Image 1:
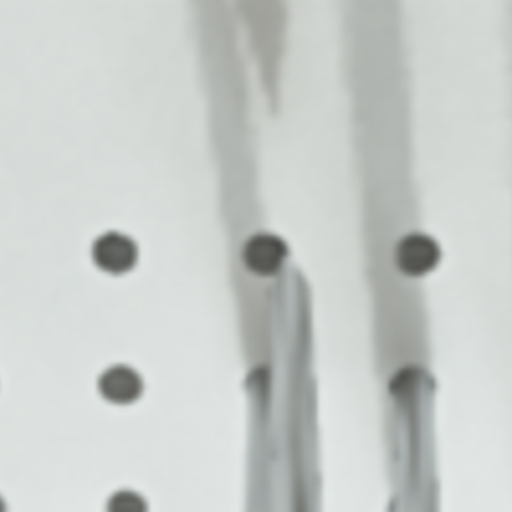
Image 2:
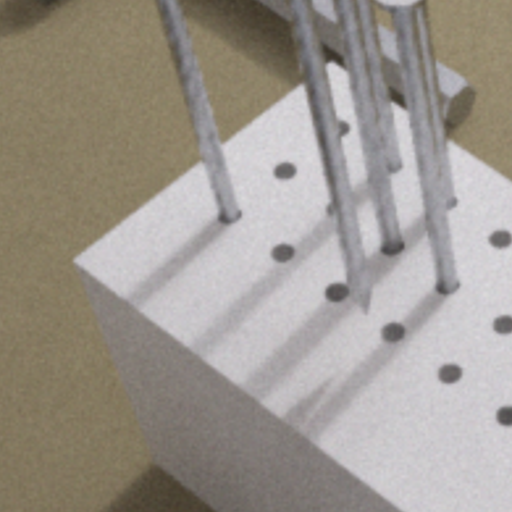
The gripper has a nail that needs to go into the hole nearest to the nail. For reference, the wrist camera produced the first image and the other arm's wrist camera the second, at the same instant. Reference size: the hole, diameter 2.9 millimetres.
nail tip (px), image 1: (288, 257)
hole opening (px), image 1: (266, 254)
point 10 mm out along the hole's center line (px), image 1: (263, 341)
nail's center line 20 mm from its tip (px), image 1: (296, 455)
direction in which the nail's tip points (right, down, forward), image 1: [-0.03, -0.68, 0.74]
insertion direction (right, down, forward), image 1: [0.00, -0.66, 0.75]
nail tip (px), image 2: (365, 314)
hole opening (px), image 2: (392, 332)
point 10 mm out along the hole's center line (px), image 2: (381, 275)
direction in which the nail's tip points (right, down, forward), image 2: [0.00, 0.56, 0.83]
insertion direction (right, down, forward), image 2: [0.00, 0.53, 0.85]
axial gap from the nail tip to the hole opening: 4 mm
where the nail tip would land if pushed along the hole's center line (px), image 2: (371, 337)
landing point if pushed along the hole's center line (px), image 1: (288, 222)

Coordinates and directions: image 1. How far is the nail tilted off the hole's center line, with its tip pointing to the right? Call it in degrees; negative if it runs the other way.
-2

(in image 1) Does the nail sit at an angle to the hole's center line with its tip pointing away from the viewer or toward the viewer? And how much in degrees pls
toward, 1 degree

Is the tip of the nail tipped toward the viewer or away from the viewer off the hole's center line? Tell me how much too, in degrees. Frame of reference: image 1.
toward, 1 degree

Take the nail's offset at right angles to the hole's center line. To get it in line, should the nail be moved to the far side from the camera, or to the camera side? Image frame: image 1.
To the far side from the camera, 2 mm.

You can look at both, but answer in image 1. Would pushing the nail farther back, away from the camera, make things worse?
No

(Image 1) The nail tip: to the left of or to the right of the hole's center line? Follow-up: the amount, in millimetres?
right, 1 mm

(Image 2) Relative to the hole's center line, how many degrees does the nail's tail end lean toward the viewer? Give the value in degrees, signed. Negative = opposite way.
-2

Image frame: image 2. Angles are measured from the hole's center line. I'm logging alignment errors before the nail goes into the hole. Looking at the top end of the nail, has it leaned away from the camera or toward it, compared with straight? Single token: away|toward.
away

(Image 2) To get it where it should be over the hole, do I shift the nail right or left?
right

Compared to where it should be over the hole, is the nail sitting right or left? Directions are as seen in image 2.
left
